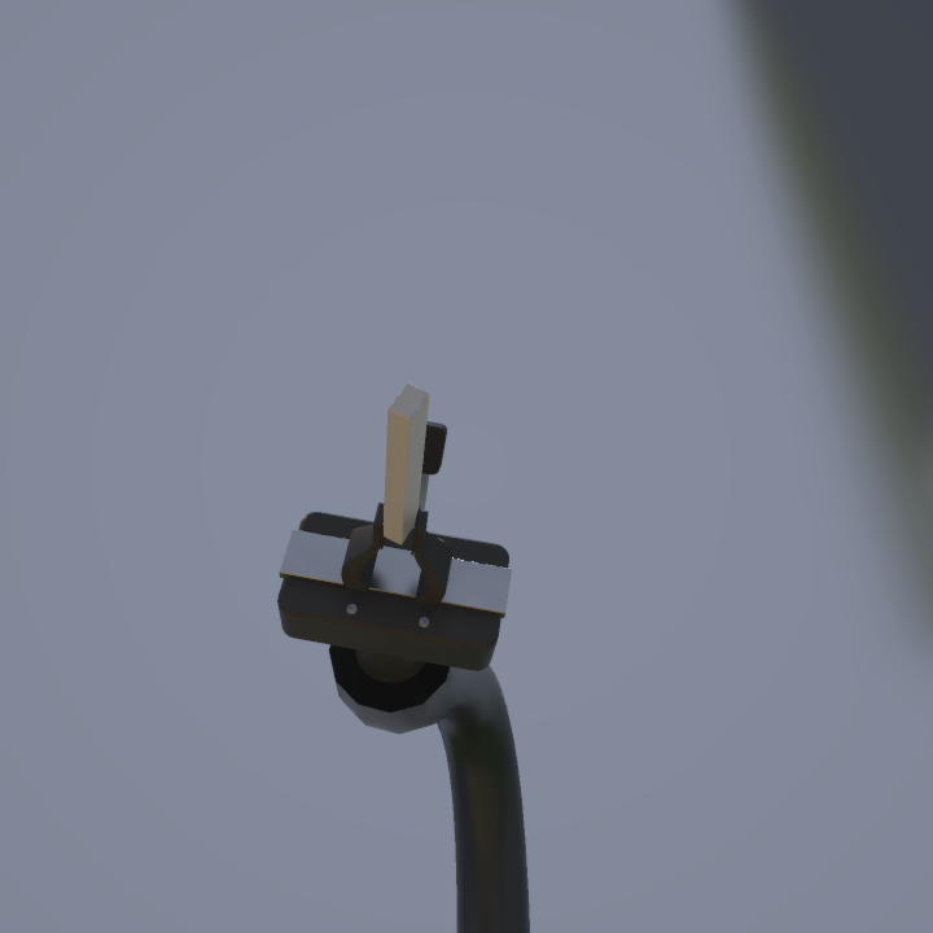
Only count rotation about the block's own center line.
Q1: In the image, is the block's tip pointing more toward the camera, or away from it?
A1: toward
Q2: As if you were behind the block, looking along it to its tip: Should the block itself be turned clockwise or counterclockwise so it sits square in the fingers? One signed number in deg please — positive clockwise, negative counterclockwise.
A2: 19
